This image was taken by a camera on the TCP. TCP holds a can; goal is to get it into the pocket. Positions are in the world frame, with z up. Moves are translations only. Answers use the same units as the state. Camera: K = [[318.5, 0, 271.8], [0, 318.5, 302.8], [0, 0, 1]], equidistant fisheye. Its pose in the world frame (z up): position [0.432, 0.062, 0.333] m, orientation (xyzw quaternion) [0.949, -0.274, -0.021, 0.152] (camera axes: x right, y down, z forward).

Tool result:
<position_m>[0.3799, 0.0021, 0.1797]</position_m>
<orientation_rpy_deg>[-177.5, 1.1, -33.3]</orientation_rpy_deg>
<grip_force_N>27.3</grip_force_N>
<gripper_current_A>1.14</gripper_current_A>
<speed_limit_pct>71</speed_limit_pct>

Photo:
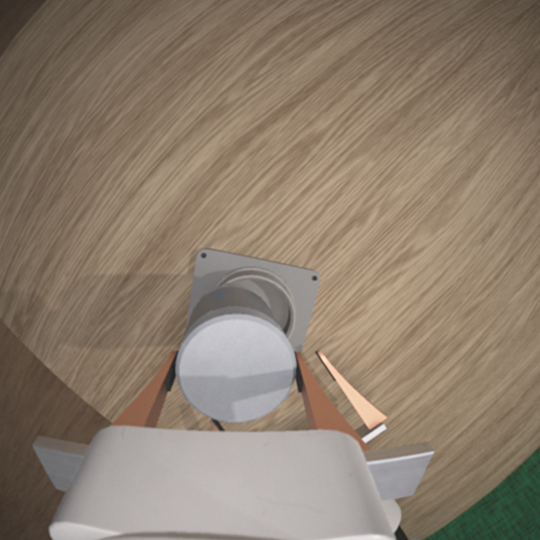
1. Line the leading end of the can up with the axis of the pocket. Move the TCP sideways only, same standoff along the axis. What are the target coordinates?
[0.3911, -0.0062, 0.1797]
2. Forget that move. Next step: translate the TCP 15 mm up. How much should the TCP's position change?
[0.0000, 0.0000, 0.0150]
